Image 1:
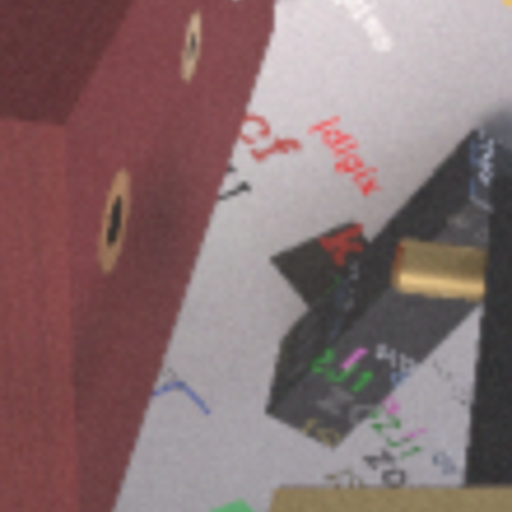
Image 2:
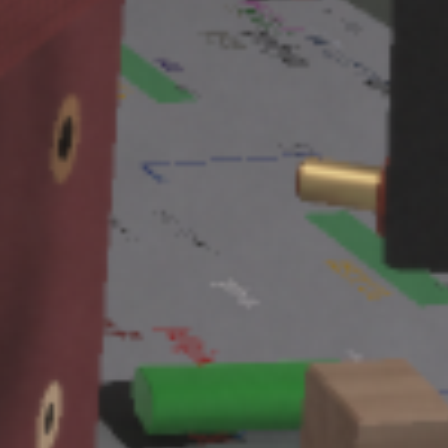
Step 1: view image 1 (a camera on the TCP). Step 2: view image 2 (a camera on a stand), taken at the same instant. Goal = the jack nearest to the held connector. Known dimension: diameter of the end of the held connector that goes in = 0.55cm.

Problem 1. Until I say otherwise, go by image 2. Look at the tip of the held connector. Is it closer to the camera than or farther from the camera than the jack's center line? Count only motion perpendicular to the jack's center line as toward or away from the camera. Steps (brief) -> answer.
Image 2: leading end at [298, 178], jack at [65, 138]
Image 1: leading end at [394, 264], jack at [114, 221]
Let g be the gap along the axis, d the offset away from image 2's camera, and s the offset downward in image 2
s ≈ 0.7 mm
In image 2 it looks 28.3 mm out along the axis: 0.96 g + 0.27 d = 28.3
In image 1 it looks 0.8 mm across the axis (down is positive): -0.93 d - 0.38 s = 0.8
Solving: g = 29.8 mm, d = -1.1 mm
So: Closer

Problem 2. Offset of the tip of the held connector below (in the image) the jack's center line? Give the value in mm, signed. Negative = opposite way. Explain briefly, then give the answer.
Leading end at [298, 178], jack at [65, 138]
Gap along the axis ≈ 29.7 mm
Pushed straight in, it lands at [62, 144]
Its miss has a component of 6.0 px down in the image
Scale that way ≈ 8.18 px/mm
Offset = 6.0 / 8.18 = 0.7 mm
So: +0.7

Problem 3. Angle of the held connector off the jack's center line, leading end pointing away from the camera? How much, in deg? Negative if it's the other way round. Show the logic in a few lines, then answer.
If it were straight, the held connector would be seen about 78° from end-on
It's seen about 78° from end-on
Its tail end leans 78 - 78 = 0°
So: 0
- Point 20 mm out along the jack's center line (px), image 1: [303, 244]
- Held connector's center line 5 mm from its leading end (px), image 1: [440, 269]
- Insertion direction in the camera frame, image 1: [-0.99, -0.13, -0.04]
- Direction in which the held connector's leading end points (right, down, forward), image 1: [-0.99, -0.13, -0.05]
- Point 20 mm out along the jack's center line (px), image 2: [223, 161]
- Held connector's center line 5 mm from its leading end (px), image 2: [339, 183]
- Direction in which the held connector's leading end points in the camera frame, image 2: [-0.98, -0.14, 0.11]
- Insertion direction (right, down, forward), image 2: [-0.98, -0.13, 0.11]
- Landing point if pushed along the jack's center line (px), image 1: [115, 229]
